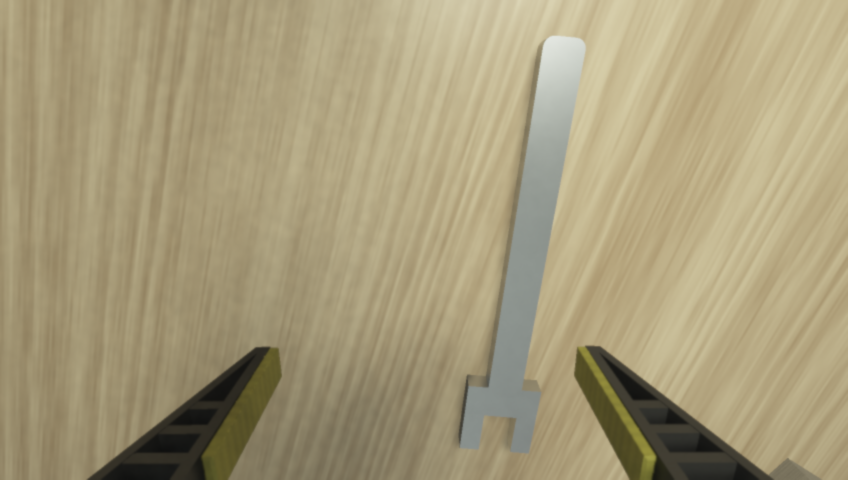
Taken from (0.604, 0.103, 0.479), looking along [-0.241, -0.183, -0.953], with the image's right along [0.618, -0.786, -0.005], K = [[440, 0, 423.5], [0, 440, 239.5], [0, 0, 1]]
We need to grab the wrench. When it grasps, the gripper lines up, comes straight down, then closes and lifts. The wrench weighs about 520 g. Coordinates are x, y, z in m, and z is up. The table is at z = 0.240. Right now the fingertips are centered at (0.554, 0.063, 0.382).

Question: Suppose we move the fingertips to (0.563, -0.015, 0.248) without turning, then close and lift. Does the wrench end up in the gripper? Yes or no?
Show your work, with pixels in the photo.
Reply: Open fingertips: (478, 292) and (609, 292)
Their height above the table: 0.008 m
Way in: clear.
The fingers overlap it by 0.004 m from their tips.
Width at the pads: 0.020 m
Once gripped, the pads press on it head-on.
Weight: about 520 g
Center of mass: (519, 289), 0.002 m horizontally from the middle of where it's gripped
The pads can hold that.
Answer: Yes

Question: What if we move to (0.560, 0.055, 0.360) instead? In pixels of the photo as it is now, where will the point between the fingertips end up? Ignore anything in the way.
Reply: (462, 321)

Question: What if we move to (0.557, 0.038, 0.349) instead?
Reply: (491, 339)
